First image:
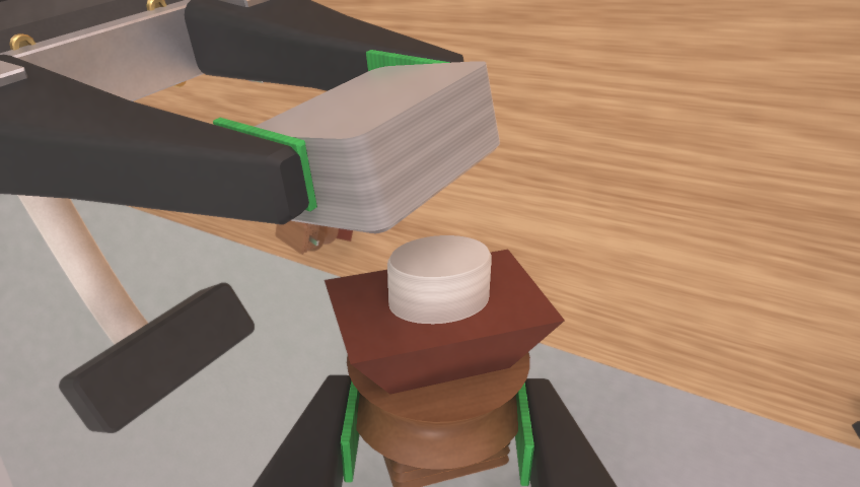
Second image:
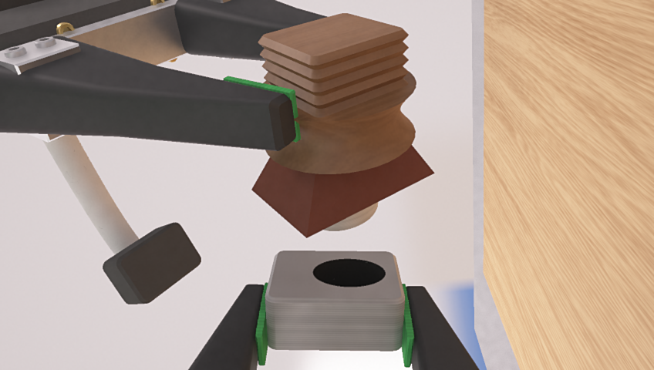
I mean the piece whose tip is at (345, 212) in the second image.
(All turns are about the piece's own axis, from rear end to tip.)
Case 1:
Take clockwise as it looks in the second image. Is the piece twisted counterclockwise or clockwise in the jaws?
Clockwise
